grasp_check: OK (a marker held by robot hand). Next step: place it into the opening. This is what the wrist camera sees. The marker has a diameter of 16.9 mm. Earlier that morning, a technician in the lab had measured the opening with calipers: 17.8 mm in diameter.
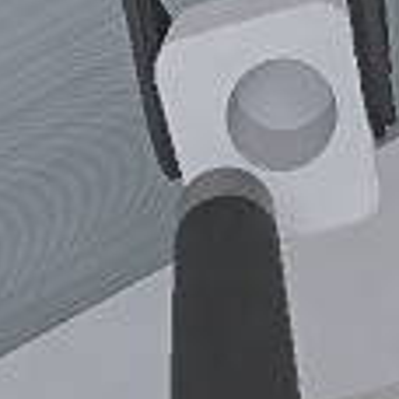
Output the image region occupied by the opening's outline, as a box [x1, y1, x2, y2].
[226, 58, 337, 171]

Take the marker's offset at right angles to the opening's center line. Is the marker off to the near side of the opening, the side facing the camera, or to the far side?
far

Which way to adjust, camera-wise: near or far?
Near.

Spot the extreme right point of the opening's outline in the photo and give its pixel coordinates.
(336,123)

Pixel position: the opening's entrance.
(281,116)

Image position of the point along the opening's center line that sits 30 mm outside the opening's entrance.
(274,182)

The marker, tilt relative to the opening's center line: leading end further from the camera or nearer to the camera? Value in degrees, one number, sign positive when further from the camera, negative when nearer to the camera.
0

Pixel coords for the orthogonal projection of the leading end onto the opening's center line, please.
(281,117)

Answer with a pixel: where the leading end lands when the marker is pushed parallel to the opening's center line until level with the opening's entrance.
(225,212)

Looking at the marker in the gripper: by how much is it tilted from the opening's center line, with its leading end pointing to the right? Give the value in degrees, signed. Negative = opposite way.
-5

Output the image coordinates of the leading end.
(224,214)
